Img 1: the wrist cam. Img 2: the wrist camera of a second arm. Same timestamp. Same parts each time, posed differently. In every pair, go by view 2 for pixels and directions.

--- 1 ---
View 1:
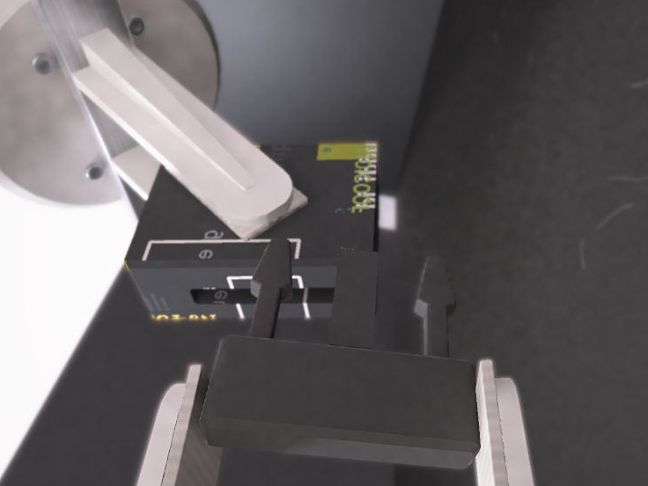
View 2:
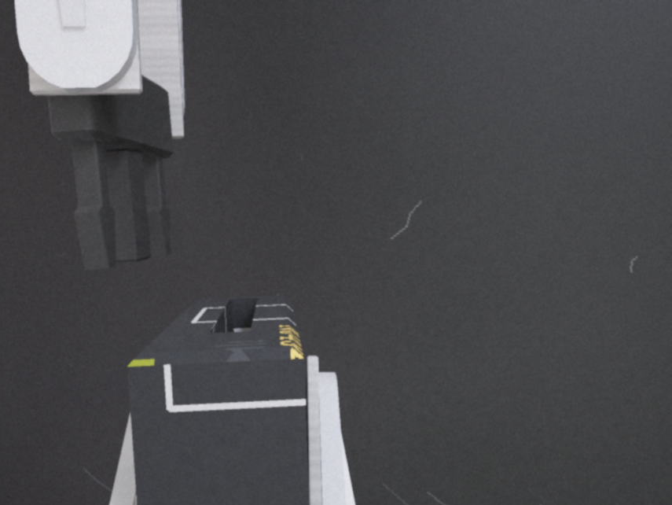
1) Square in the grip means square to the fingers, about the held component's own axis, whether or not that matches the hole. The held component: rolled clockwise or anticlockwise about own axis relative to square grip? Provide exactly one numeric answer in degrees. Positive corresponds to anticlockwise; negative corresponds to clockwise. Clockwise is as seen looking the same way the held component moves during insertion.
-10
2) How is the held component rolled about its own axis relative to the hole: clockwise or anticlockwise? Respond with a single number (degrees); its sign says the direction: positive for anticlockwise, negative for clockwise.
-10
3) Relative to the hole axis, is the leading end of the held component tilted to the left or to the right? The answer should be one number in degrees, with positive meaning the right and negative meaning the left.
+1
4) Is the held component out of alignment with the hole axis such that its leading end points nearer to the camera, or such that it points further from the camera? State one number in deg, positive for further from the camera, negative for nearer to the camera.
+1
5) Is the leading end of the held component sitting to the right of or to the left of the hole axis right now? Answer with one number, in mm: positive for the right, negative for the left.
-17

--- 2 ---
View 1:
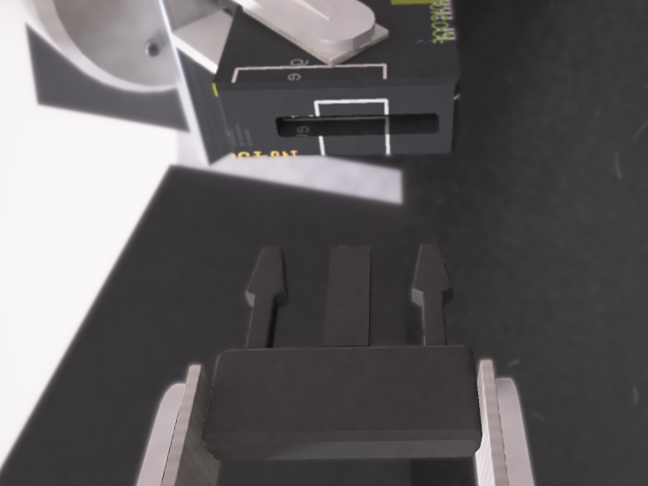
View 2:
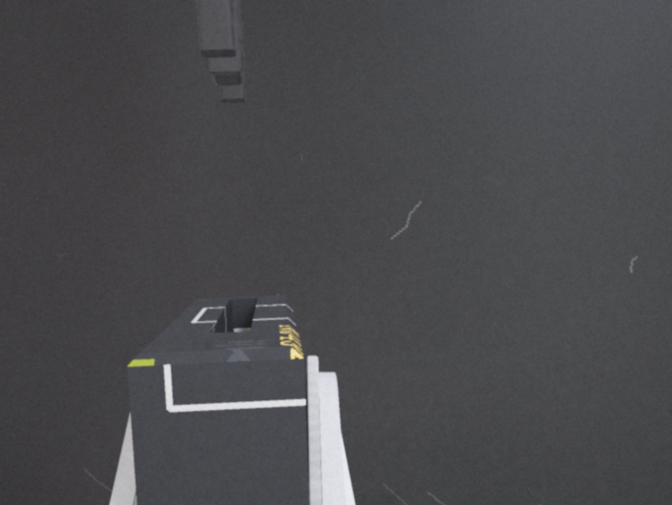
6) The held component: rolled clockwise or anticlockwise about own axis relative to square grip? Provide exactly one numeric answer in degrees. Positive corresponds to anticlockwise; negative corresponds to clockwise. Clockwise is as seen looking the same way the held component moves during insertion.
0
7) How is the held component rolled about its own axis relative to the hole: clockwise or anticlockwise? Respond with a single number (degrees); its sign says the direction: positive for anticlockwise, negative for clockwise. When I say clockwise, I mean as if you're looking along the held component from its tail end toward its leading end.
0
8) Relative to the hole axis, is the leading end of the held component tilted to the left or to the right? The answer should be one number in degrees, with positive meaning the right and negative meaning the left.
0
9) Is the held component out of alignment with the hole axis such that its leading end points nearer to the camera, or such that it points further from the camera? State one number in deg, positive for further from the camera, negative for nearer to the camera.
0
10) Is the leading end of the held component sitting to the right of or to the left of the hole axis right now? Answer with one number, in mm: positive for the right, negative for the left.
0

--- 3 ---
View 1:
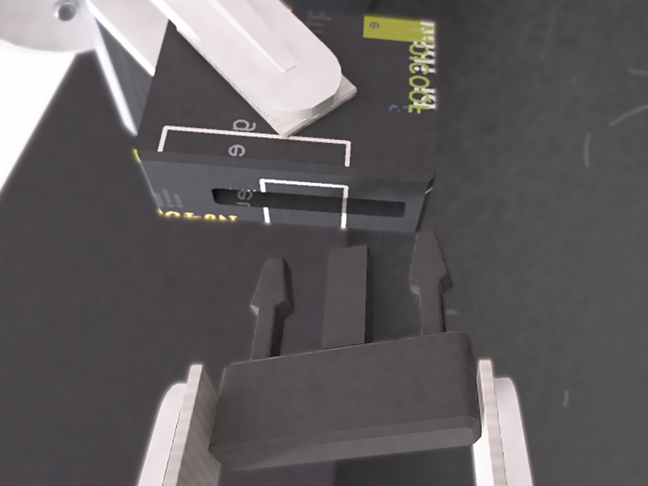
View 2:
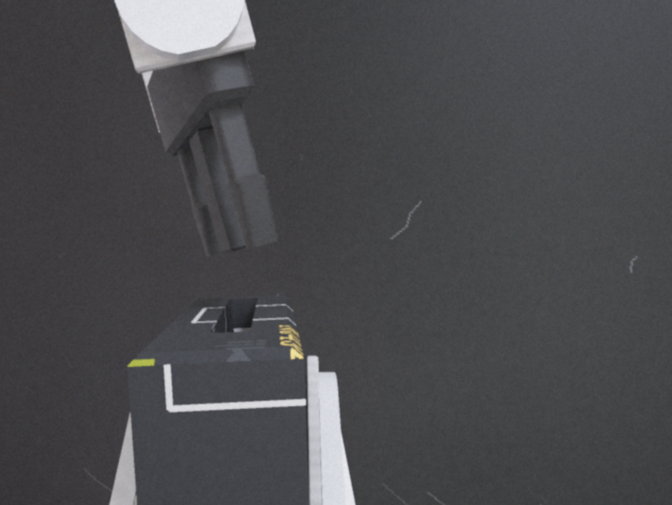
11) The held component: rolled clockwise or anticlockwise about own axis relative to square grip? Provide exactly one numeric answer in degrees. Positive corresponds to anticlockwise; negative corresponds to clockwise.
+13
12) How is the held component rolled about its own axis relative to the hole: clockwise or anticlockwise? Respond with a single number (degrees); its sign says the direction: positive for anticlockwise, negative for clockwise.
+20
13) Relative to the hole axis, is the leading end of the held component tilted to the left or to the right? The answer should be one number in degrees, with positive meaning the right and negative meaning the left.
+13
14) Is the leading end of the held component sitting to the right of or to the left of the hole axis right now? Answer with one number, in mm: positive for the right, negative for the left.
0

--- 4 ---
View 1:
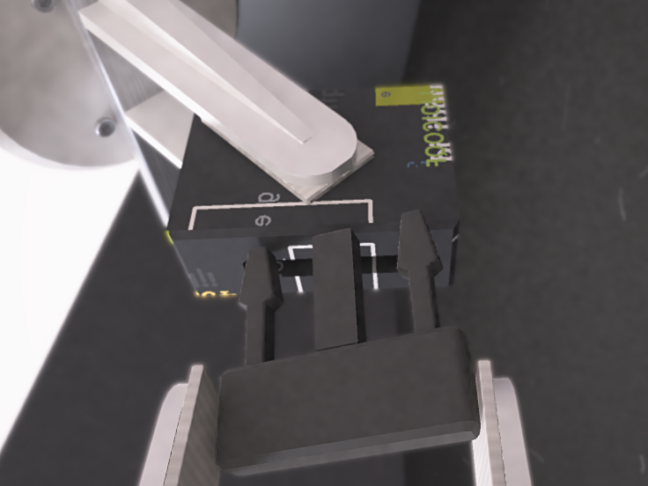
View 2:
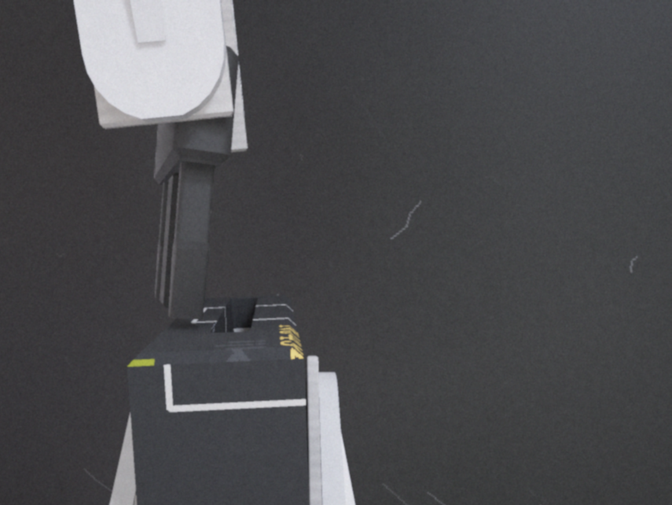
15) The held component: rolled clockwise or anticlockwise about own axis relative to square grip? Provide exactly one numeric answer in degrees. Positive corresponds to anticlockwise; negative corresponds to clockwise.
+15
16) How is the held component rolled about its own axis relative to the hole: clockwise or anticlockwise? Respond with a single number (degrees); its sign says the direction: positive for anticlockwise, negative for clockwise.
+16
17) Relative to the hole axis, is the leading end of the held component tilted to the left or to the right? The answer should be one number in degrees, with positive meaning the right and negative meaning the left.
-8
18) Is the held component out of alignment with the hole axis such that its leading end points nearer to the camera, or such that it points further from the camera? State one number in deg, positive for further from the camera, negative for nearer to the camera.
-2
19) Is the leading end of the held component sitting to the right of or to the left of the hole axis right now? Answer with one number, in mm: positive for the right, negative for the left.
-10
